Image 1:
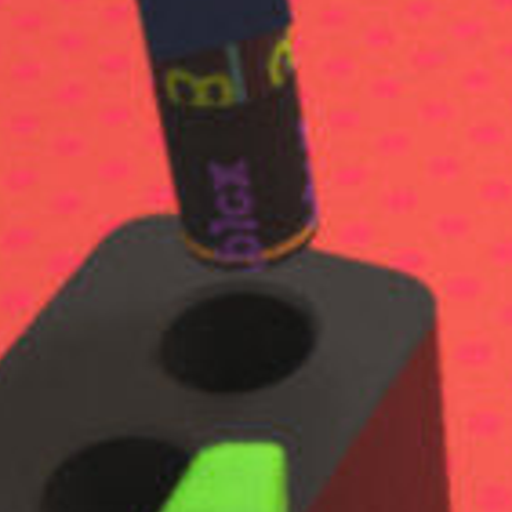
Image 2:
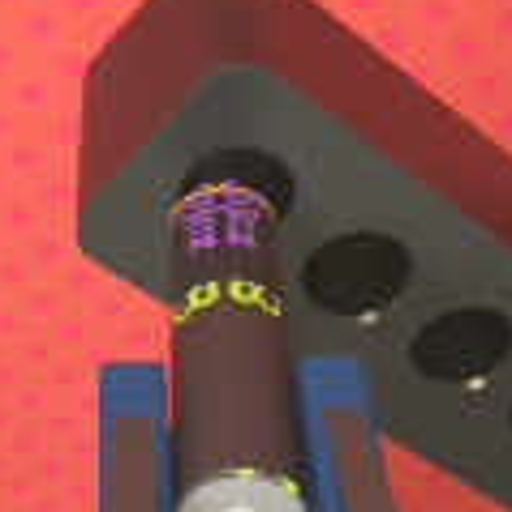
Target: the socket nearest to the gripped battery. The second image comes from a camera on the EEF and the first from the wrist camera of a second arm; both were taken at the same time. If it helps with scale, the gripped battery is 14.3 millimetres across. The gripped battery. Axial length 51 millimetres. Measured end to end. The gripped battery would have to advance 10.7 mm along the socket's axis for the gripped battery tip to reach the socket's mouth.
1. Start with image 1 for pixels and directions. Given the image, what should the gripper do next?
Tilt the gripped battery's tail end 2 degrees right, pivoting on its tip. Shift the gripped battery 3.2 mm left and 3.6 mm closer to the camera. Then guide it straight in.
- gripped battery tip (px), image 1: [252, 231]
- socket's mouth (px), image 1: [234, 335]
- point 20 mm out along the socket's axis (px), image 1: [213, 185]
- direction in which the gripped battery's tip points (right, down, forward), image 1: [0.09, 0.76, 0.65]
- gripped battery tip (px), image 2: [222, 222]
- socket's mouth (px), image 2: [238, 199]
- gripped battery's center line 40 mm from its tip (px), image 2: [235, 445]
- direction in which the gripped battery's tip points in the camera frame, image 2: [-0.03, -0.59, 0.80]
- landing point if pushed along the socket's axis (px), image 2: [216, 179]
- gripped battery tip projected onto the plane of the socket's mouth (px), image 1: [262, 309]
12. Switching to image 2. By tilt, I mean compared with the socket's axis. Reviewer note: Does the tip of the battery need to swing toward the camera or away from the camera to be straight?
The tip needs to swing 2° away from the camera.
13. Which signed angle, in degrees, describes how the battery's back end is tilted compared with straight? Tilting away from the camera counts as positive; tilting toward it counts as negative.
+2°
